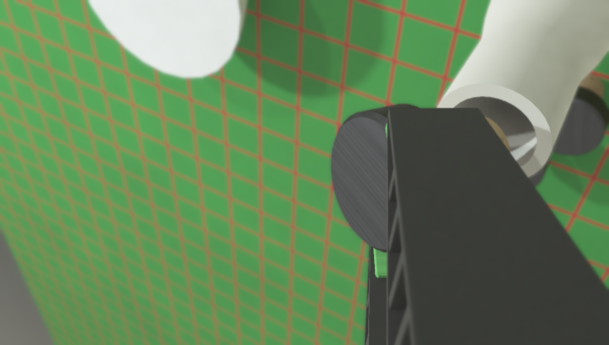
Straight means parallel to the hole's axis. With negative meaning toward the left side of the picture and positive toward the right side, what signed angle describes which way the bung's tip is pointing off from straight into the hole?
+31°

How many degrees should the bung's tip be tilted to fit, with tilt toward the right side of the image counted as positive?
-31°

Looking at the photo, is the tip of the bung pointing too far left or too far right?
It's pointing too far right.

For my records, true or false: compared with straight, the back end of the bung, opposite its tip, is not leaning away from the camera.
True

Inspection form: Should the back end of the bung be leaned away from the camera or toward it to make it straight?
The back end should be leaned 7° away from the camera.
